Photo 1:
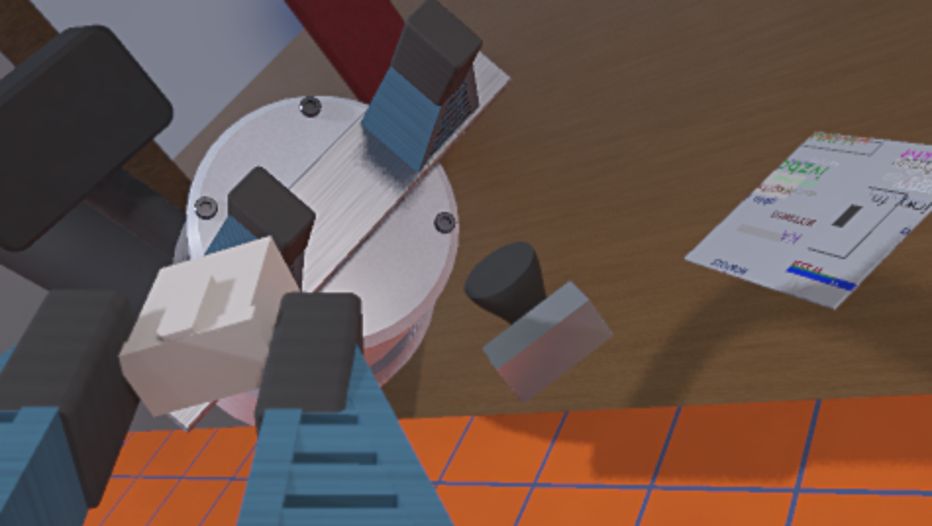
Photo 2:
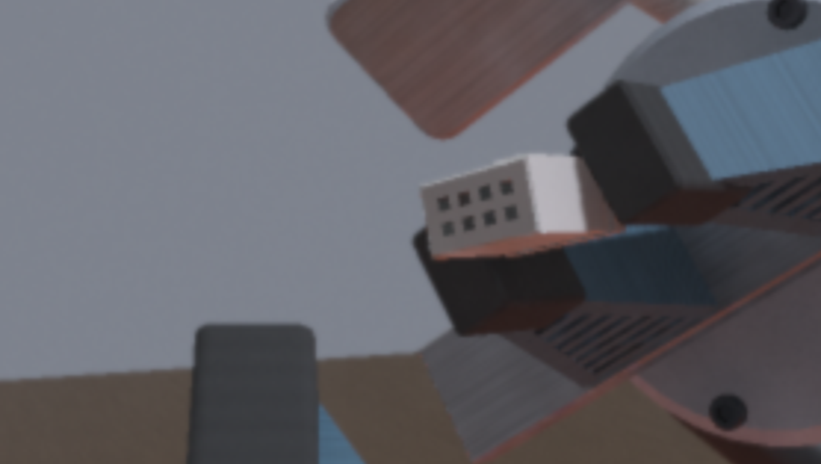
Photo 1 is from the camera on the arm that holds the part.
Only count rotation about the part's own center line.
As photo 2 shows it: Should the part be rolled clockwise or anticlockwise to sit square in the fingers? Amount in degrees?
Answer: anticlockwise, 20°

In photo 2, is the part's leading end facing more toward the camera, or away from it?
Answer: toward

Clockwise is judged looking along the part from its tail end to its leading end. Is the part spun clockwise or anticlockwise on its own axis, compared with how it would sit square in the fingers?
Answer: anticlockwise

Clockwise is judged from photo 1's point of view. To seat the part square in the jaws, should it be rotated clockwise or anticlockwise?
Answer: clockwise
